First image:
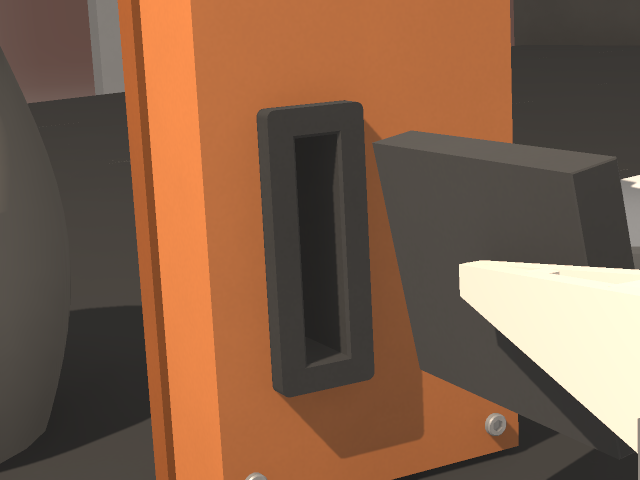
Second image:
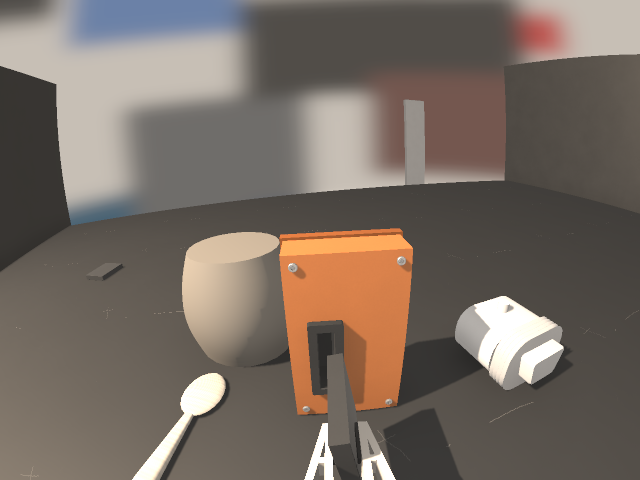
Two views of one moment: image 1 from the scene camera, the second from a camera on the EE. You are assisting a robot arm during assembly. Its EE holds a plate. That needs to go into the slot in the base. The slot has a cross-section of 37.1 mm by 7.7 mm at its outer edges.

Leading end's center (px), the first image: (415, 251)
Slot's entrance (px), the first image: (323, 250)
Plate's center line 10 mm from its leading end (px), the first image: (449, 261)
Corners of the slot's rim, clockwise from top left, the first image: (295, 138), (338, 134), (348, 356), (308, 364)
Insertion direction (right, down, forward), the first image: [-0.48, -0.15, 0.86]
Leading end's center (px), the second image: (342, 383)
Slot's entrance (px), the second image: (327, 363)
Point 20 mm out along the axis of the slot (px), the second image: (329, 390)
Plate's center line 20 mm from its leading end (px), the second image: (344, 415)
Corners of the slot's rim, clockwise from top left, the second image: (317, 334), (333, 333), (335, 387), (321, 388)
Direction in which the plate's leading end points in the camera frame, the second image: [0.01, -0.29, 0.96]
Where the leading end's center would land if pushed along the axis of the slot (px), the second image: (338, 359)
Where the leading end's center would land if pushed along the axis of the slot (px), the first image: (353, 233)

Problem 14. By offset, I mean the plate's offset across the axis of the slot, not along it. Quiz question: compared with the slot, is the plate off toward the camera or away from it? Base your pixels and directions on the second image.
Toward it

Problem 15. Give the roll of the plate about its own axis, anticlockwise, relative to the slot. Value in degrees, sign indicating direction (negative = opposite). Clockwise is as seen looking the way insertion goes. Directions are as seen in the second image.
10.0

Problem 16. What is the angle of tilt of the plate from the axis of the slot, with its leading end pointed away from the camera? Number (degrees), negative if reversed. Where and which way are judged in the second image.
1.4

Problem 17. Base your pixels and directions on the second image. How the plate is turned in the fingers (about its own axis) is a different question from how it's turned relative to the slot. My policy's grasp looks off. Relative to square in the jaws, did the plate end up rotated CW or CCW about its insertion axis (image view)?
CCW

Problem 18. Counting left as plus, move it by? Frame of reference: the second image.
6 mm
